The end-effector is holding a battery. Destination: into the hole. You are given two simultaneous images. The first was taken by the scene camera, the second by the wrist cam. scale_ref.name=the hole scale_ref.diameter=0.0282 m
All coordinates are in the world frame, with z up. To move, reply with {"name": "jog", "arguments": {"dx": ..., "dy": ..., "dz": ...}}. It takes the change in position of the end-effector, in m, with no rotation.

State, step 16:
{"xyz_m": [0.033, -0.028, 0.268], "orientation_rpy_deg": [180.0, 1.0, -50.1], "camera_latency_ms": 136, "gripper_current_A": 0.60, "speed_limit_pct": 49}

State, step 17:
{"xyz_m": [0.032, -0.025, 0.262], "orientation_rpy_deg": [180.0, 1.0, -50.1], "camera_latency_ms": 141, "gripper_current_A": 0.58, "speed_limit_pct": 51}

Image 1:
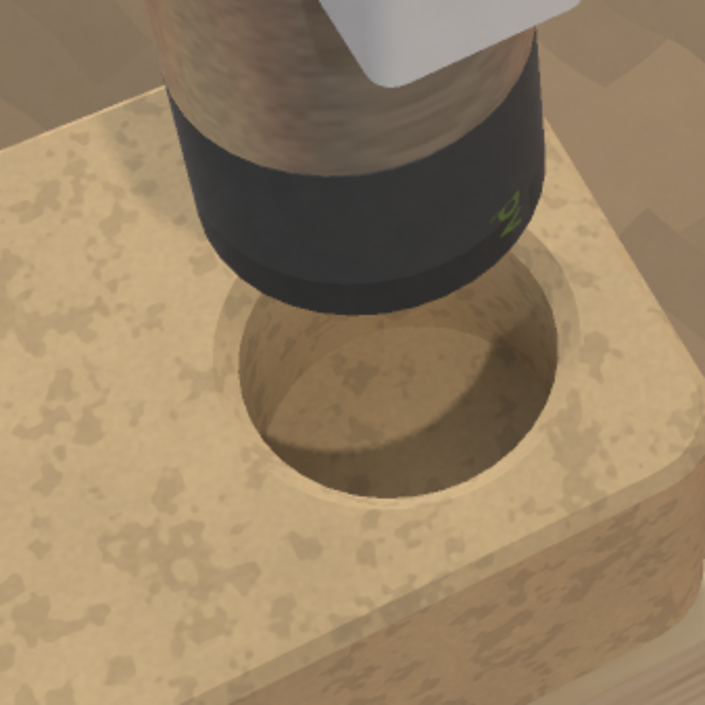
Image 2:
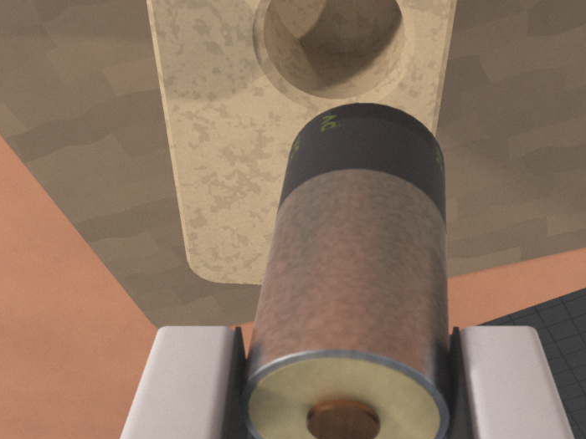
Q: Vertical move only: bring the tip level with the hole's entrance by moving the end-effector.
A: {"name": "jog", "arguments": {"dx": 0.000, "dy": 0.000, "dz": -0.038}}

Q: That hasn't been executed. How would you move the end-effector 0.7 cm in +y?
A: {"name": "jog", "arguments": {"dx": 0.000, "dy": 0.007, "dz": 0.000}}

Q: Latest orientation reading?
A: [180.0, 1.0, -50.1]
